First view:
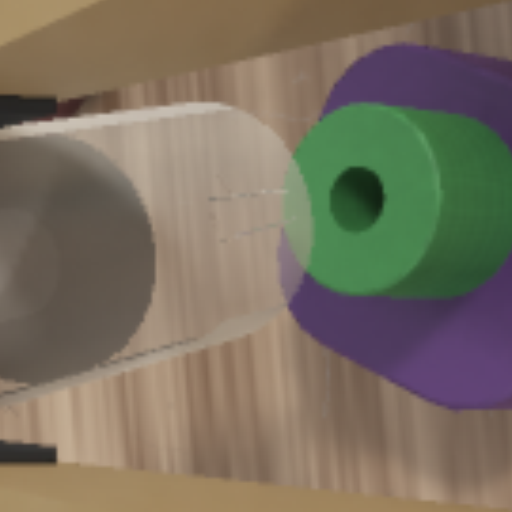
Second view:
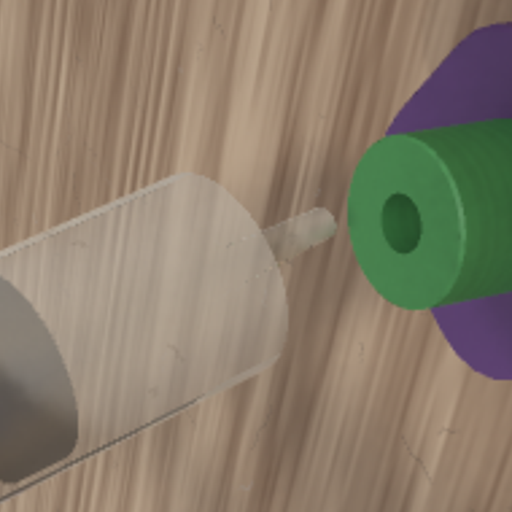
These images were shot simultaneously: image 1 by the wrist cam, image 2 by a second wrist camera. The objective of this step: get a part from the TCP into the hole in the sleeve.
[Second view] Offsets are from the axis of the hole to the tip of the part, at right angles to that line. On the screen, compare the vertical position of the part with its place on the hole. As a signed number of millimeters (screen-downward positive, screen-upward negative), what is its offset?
-1.7 mm
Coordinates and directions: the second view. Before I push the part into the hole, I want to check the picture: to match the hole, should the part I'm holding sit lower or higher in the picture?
lower
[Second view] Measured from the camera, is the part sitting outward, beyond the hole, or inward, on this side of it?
Outward
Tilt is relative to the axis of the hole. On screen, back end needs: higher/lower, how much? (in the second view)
Higher, 12.9°
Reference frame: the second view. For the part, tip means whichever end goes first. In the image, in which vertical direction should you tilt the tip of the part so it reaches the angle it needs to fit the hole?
Down
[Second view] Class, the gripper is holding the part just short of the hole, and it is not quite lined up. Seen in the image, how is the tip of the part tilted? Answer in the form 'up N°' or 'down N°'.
up 12.9°
